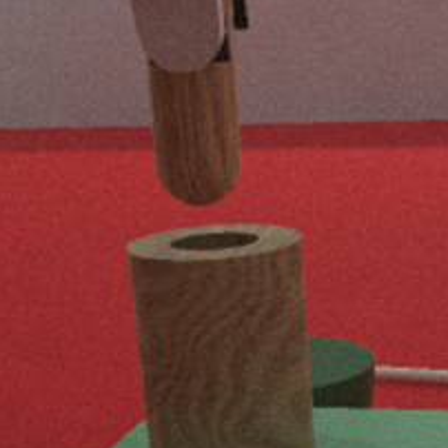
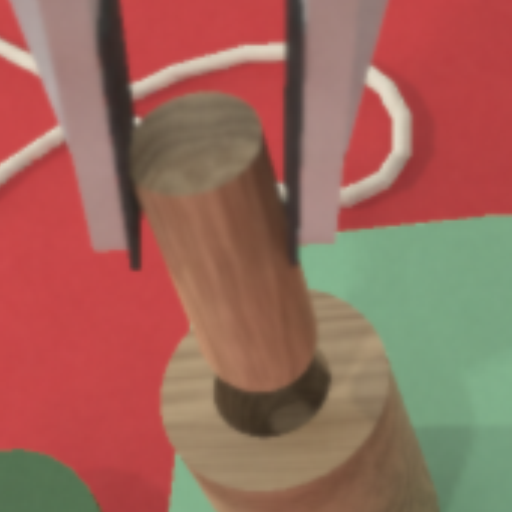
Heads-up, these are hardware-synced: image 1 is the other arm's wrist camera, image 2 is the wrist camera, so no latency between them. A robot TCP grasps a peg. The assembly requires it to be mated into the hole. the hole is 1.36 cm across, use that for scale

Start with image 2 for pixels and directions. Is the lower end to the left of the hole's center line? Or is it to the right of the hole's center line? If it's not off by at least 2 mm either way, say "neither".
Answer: neither

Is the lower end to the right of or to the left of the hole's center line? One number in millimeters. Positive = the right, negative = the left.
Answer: 1

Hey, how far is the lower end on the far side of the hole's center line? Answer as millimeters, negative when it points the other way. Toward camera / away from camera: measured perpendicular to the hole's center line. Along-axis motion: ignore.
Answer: -2

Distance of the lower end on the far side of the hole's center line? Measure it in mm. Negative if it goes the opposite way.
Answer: -2
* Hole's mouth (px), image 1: x=214, y=241
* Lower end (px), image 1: x=201, y=204
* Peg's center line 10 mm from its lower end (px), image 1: x=196, y=136
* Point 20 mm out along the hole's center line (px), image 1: x=202, y=104
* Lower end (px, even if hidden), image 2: x=269, y=364
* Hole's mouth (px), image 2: x=271, y=383
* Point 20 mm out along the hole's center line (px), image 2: x=220, y=283
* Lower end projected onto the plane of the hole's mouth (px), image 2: x=282, y=390
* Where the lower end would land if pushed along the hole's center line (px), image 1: x=205, y=243

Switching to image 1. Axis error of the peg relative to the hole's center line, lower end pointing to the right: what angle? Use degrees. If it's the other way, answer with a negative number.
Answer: -1

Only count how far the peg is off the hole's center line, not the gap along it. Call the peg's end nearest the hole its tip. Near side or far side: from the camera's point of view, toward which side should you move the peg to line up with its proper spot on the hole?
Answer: Far side
